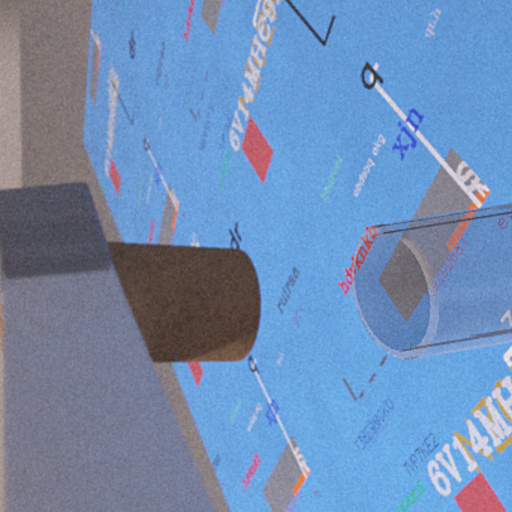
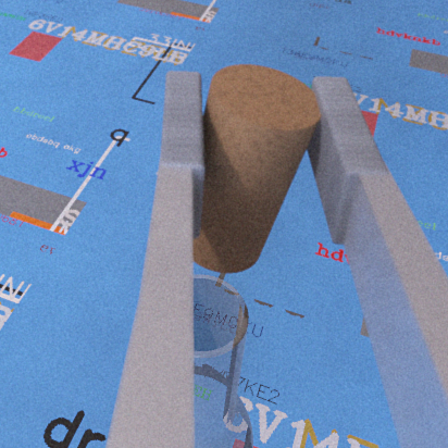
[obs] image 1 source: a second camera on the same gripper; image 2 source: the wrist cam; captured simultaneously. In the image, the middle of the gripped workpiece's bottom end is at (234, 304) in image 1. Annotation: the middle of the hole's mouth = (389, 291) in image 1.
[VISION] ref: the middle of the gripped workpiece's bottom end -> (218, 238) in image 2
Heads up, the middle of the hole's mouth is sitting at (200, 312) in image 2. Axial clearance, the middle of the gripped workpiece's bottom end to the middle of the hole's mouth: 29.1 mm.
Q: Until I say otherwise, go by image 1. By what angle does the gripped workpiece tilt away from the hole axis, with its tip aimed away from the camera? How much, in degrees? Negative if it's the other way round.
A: 3
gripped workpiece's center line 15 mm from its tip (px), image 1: (152, 303)
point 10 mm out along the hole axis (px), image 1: (336, 300)
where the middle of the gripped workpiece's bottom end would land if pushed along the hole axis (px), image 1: (391, 278)

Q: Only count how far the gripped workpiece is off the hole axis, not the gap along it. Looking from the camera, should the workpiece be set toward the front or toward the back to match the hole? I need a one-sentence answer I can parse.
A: It should be set toward the back.
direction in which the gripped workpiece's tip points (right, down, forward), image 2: [-0.19, 0.82, 0.55]

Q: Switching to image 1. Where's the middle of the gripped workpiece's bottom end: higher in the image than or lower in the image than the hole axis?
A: higher

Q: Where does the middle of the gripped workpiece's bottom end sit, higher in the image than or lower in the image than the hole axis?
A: higher
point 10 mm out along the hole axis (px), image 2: (202, 289)
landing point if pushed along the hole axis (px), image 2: (211, 313)

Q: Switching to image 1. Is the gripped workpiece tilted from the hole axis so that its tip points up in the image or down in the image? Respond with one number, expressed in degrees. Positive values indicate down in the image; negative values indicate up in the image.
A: 10

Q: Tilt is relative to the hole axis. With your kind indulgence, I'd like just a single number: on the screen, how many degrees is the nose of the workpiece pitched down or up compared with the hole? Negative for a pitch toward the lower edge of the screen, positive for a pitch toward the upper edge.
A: -10°
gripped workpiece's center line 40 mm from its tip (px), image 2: (265, 98)

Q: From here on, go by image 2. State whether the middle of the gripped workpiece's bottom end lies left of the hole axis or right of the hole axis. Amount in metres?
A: right, 0.003 m

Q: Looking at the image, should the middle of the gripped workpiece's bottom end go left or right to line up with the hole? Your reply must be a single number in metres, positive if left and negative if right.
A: 0.003
